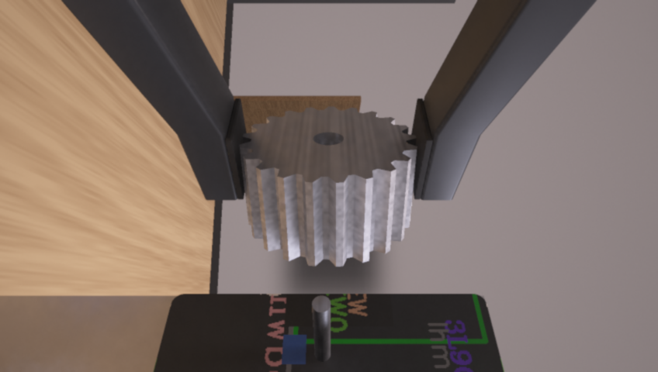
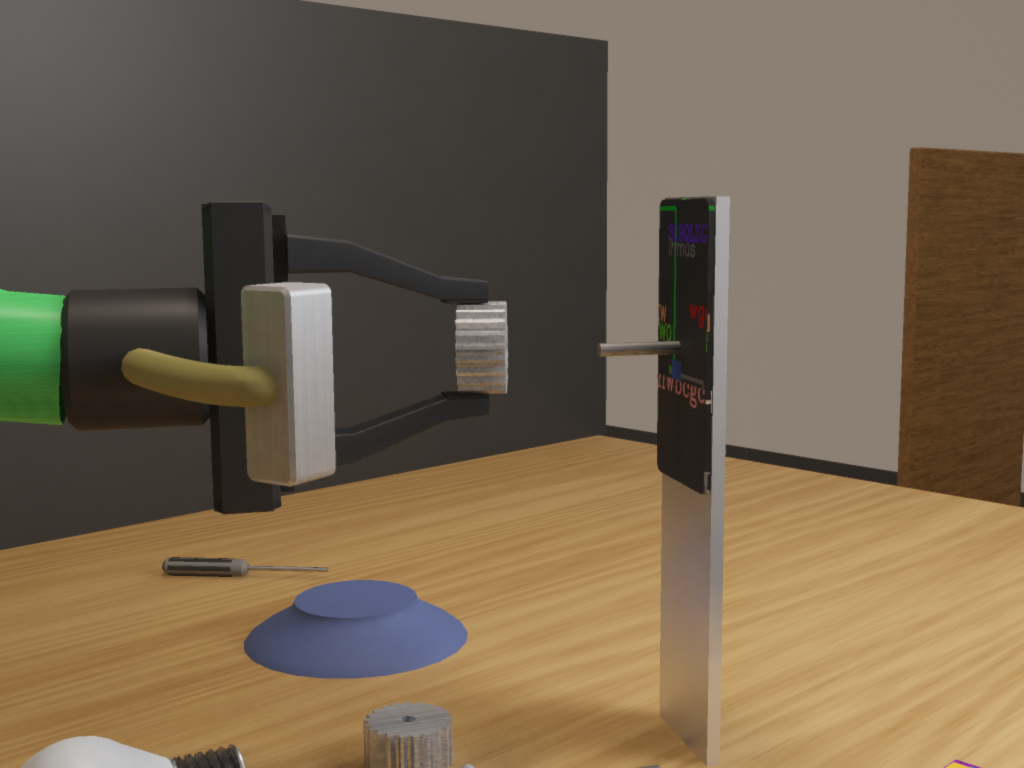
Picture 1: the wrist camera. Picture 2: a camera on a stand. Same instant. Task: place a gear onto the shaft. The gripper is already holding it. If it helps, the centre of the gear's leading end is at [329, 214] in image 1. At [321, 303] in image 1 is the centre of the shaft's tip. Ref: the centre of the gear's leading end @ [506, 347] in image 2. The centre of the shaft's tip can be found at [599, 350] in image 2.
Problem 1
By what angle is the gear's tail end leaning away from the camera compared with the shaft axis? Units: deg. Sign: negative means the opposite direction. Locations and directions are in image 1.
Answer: 16

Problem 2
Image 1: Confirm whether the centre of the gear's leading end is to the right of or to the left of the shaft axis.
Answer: right

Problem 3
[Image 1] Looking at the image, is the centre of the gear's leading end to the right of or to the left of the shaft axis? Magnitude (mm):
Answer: right, 2.4 mm

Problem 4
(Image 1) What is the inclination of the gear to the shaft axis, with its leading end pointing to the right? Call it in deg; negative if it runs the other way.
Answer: 0

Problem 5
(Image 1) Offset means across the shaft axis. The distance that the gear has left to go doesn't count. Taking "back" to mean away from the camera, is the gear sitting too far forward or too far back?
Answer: too far back

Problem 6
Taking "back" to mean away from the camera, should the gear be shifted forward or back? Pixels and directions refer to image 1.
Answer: forward
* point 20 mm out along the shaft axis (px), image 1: [320, 267]
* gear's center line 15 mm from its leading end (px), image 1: [328, 159]
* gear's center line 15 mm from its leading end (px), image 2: [471, 347]
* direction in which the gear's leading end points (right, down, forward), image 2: [1.00, -0.01, -0.02]
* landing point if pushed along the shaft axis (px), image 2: [597, 344]
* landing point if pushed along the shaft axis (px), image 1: [329, 298]
